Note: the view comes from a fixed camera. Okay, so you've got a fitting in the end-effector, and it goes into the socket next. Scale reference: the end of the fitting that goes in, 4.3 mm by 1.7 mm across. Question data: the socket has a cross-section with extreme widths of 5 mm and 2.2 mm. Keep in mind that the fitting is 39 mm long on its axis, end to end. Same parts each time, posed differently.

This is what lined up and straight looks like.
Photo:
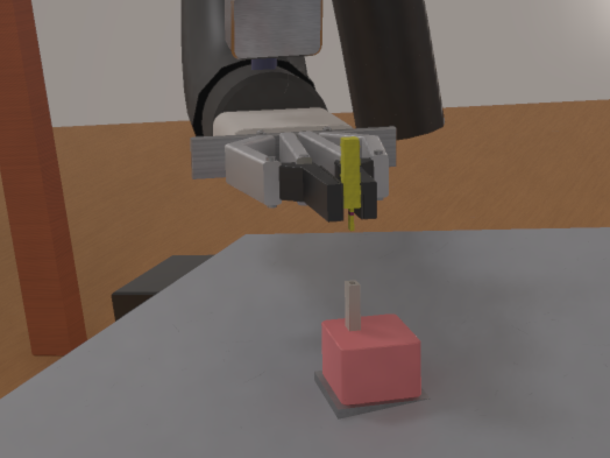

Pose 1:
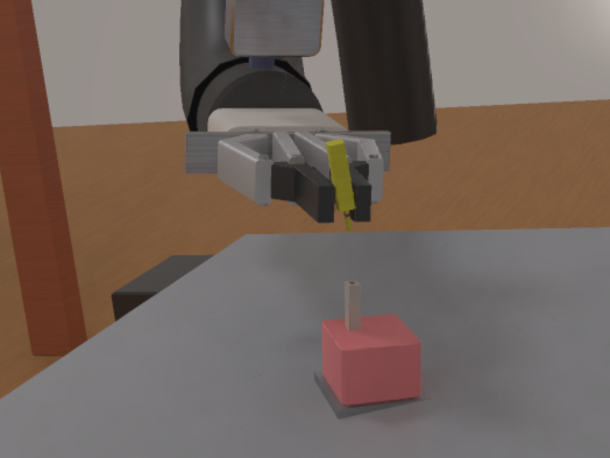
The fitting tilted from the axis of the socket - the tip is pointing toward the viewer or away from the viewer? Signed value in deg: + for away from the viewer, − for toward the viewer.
+7

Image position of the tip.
[349, 230]

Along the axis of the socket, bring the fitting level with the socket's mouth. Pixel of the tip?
[350, 280]

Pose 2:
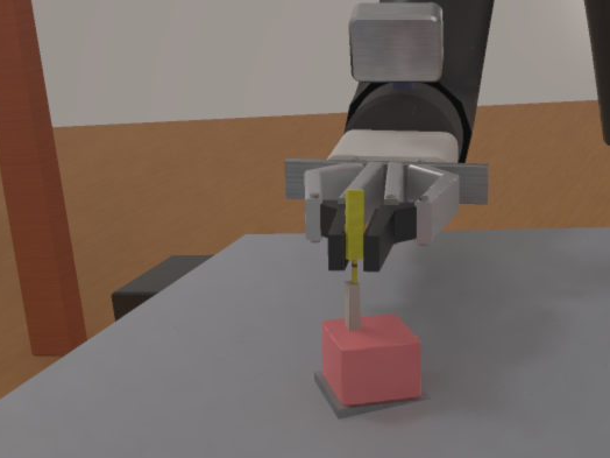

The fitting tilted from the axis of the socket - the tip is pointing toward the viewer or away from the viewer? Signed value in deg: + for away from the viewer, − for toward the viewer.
-8

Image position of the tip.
[354, 282]

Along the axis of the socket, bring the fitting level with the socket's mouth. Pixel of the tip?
[354, 283]

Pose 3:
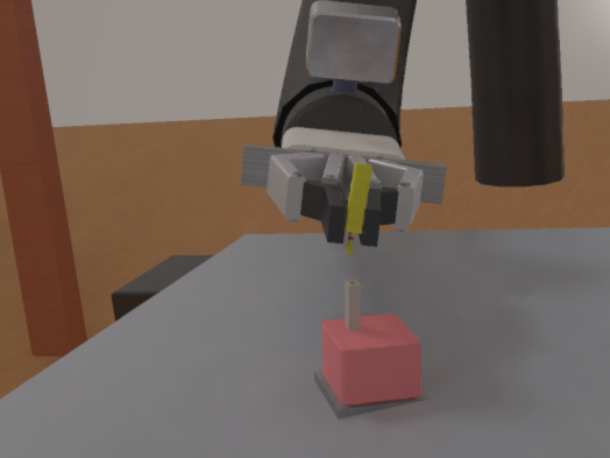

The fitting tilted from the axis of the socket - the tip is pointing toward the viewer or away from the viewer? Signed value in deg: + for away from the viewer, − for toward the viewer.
-8

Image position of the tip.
[348, 254]

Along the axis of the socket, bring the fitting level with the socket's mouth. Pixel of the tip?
[348, 280]

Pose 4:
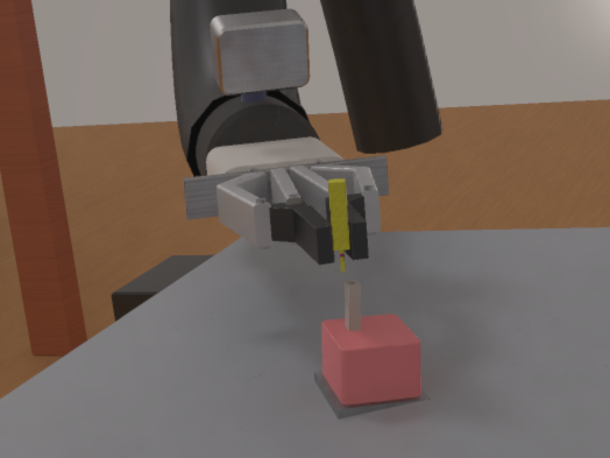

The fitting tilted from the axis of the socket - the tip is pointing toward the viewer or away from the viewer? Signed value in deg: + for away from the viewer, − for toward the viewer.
+1

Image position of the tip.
[343, 270]

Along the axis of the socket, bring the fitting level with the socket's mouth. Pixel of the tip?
[343, 281]
